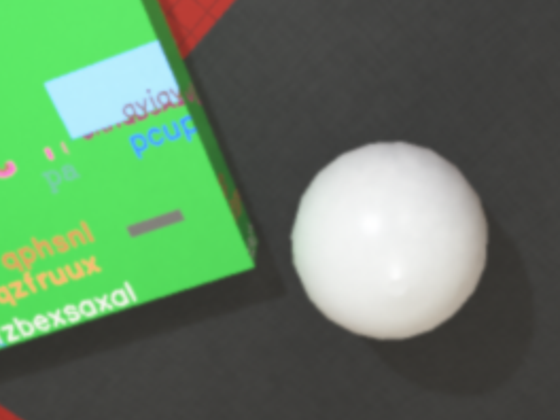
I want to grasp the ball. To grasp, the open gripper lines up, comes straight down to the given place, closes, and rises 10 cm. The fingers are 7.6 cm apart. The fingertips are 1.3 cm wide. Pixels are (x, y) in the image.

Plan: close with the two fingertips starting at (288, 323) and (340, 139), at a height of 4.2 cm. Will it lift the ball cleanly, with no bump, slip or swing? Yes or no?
No
